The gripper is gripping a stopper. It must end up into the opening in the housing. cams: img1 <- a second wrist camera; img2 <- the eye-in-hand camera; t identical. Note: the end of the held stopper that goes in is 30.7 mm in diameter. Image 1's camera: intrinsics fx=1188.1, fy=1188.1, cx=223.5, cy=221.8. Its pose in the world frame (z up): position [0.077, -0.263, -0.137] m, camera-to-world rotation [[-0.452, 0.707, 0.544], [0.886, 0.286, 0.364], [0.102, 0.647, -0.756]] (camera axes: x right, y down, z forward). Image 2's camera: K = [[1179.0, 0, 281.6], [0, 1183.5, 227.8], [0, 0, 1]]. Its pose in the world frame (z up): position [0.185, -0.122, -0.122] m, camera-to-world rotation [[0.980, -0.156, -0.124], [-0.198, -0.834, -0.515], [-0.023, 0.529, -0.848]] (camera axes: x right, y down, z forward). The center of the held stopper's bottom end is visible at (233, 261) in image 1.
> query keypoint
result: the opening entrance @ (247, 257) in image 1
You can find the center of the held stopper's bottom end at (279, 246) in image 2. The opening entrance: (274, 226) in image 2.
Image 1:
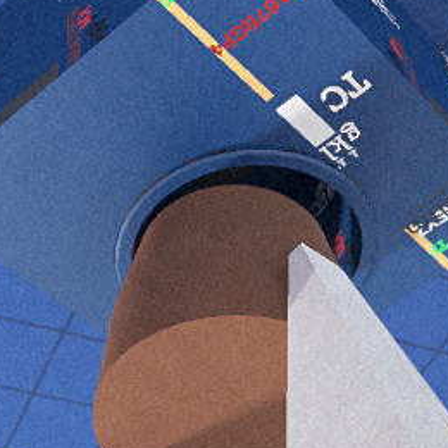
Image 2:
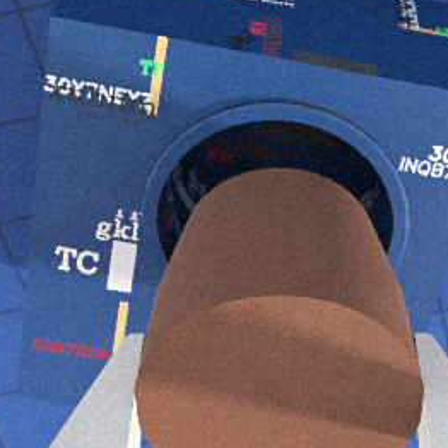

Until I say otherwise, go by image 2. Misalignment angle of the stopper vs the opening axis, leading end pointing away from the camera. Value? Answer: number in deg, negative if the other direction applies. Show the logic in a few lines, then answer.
Leading end at (279, 246)
20 mm back along its center line: (279, 353)
If it were straight, that would be at (274, 339)
The difference has a component of 14.2 px away from the camera
At about 6.82 px/mm, that's 14.2 / 6.82 = 2.1 mm
Its rear end leans asin(2.1 / 20) = 6° that way, so its leading end points towards the camera
Answer: -6

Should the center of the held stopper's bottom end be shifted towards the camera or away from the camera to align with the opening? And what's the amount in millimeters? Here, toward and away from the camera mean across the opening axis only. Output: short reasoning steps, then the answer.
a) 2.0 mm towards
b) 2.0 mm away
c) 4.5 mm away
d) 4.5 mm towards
Image 2: leading end at (279, 246), opening at (274, 226)
Image 1: leading end at (233, 261), opening at (247, 257)
Let g be the gap along the axis, d the offset away from image 2's camera, and s the offset to the right in image 2
s ≈ 0.7 mm
In image 2 it looks 2.5 mm out along the axis: 0.53 g + 0.85 d = 2.5
In image 1 it looks 0.2 mm out along the axis: 0.68 g - 0.55 d + 0.48 s = 0.2
Solving: g = 1.4 mm, d = 2.0 mm
Answer: a

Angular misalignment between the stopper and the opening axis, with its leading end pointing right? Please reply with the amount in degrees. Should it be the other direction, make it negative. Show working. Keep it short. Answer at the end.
Leading end at (279, 246)
20 mm back along its center line: (279, 353)
If it were straight, that would be at (274, 339)
The difference has a component of 5.2 px right
At about 8.54 px/mm, that's 5.2 / 8.54 = 0.6 mm
Its rear end leans asin(0.6 / 20) = 2° that way, so its leading end points left
Answer: -2

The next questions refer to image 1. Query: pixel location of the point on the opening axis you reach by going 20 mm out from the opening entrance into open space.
(267, 368)

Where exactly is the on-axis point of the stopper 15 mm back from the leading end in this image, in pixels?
(235, 340)

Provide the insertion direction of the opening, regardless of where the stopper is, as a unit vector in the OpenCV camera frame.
[-0.10, -0.65, 0.76]

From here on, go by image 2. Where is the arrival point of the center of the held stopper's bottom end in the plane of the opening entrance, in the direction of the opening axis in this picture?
(279, 239)

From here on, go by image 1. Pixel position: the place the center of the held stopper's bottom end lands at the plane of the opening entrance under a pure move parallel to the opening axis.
(232, 253)

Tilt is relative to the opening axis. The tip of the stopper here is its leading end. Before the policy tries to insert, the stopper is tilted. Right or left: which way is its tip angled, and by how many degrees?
Right, 5 degrees
